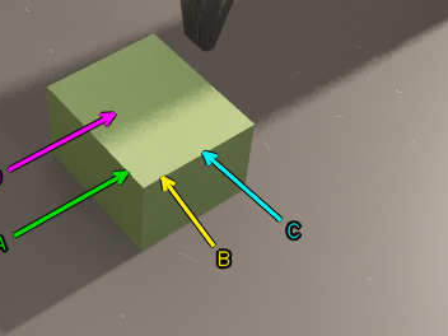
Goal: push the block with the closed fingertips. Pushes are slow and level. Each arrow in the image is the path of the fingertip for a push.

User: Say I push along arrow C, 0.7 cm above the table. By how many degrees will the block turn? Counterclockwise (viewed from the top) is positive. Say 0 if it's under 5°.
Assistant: 30
